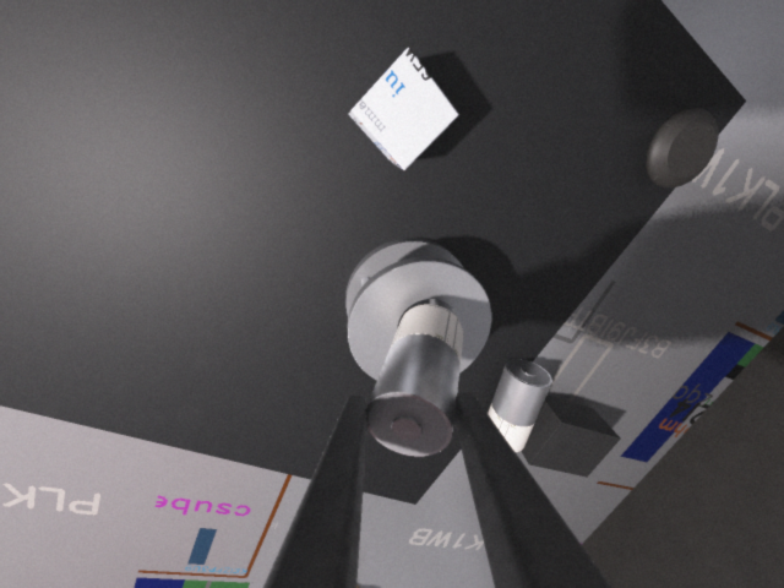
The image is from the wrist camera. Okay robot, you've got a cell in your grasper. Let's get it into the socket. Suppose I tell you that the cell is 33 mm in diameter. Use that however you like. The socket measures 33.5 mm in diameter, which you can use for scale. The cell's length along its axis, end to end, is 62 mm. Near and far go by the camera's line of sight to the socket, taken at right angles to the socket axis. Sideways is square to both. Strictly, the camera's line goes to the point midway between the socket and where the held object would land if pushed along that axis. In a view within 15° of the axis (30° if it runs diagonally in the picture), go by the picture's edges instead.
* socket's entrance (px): (427, 326)
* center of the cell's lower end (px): (431, 331)
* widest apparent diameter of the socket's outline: 62 px
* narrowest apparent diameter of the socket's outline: 51 px
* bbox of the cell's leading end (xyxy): [400, 304, 463, 357]
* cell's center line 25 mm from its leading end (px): (423, 363)
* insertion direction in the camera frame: [-0.16, -0.42, 0.89]
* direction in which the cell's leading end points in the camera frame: [0.22, -0.48, 0.85]
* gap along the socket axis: 9 mm
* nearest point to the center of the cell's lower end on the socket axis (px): (432, 335)
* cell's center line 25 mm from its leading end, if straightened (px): (444, 360)
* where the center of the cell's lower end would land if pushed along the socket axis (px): (426, 322)

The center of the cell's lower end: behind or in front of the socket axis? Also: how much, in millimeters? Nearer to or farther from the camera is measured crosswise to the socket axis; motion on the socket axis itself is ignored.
3 mm in front

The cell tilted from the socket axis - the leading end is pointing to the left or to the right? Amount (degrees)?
22° right

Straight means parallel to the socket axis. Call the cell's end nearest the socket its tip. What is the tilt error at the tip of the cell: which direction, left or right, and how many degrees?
Right, 22°
